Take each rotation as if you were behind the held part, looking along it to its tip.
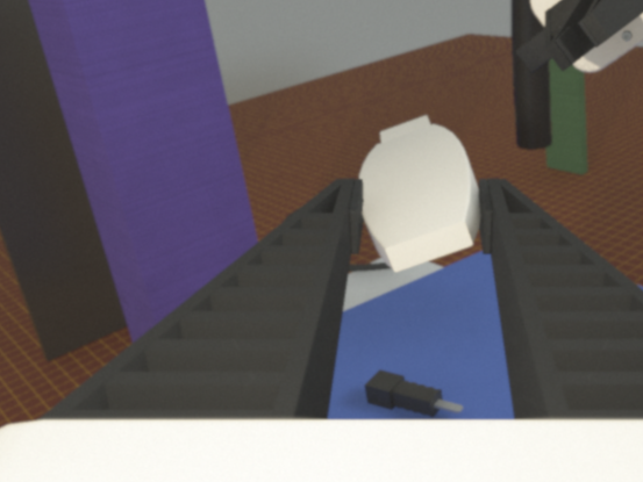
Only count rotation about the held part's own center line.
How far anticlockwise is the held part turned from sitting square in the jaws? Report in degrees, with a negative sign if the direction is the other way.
19
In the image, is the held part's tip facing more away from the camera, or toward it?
Away
